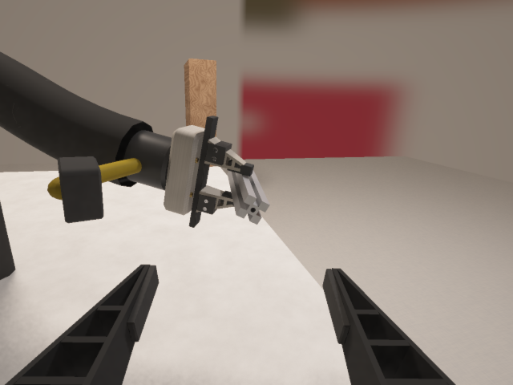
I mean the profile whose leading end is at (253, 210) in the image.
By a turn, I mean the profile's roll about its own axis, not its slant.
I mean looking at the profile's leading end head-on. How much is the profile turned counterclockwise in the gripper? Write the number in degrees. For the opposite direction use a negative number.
-17.9

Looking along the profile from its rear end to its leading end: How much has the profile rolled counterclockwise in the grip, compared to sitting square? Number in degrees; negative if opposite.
+17.9

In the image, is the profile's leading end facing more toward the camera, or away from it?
toward

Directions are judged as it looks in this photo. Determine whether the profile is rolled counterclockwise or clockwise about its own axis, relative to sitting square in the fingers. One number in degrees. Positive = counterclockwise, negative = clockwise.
-17.9
